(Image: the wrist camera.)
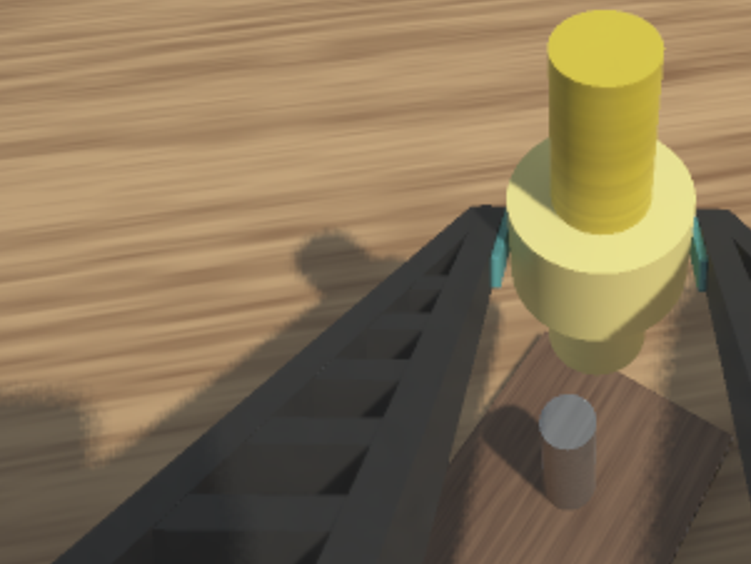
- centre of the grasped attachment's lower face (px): (597, 331)
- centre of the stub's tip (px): (567, 421)
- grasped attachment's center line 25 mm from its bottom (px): (600, 219)
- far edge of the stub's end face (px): (568, 394)
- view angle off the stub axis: 27°
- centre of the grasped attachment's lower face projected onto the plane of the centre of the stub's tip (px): (595, 430)
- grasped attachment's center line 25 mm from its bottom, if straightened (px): (599, 221)

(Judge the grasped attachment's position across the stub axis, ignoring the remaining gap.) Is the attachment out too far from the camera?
No

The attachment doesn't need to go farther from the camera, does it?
Yes, it does.

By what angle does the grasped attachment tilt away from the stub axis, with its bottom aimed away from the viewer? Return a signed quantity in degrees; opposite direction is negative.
-1
